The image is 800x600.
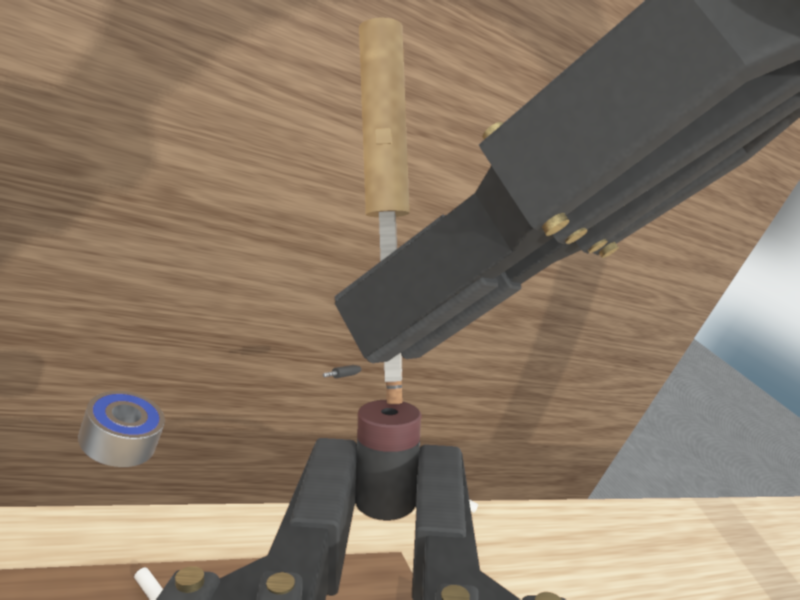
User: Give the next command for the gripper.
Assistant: Swing the grasped component's back end 5° right and 18° toward the camera, pivoting on its tip. Move the grasped component 1.1 mm left and 3.3 mm toward the camera. Then slide it straight in.
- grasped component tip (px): (394, 402)
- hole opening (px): (389, 411)
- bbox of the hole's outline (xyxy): [380, 407, 398, 415]
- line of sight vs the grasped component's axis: 84°
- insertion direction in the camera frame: [-0.04, 0.96, 0.27]
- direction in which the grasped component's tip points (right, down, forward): [0.04, 1.00, -0.04]
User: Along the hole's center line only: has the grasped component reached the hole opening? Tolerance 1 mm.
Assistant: yes
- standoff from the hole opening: 0.7 mm
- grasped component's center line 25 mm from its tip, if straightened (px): (399, 298)
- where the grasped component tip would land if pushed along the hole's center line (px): (394, 405)
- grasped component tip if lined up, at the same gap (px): (389, 408)
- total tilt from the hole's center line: 19°
